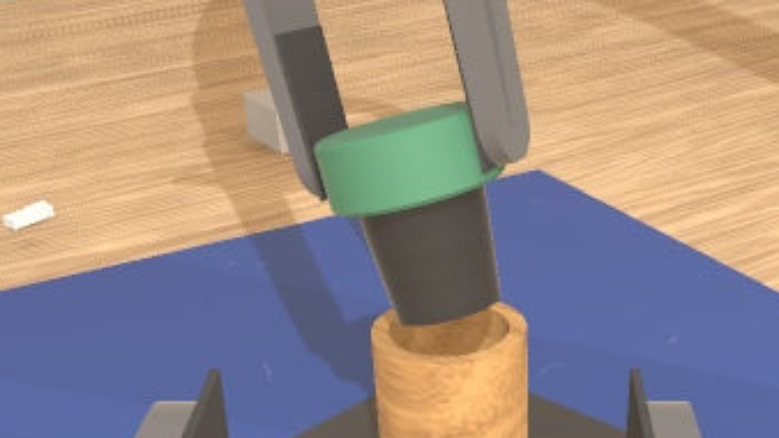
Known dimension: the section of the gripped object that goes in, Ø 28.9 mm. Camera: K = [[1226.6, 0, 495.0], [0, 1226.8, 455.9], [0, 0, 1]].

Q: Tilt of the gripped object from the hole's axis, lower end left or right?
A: right

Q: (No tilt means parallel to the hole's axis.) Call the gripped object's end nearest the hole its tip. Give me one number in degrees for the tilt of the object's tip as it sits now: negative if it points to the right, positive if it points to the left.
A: -11.5°

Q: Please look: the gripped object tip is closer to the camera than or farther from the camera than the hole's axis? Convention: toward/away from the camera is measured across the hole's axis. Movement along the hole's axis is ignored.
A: closer

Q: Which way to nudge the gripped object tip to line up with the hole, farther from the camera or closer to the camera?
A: farther

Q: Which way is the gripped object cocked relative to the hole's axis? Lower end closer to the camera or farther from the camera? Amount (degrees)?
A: closer, 11.1°

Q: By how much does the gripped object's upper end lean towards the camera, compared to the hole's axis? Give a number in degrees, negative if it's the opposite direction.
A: -11.1
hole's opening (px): (448, 328)
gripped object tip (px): (449, 307)
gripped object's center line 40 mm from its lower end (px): (405, 137)
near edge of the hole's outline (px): (450, 356)
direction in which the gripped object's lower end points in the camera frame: [0.23, 0.90, 0.36]
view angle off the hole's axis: 63.9°
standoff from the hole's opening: 8.0 mm
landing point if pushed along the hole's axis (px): (450, 338)
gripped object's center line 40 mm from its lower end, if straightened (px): (441, 139)
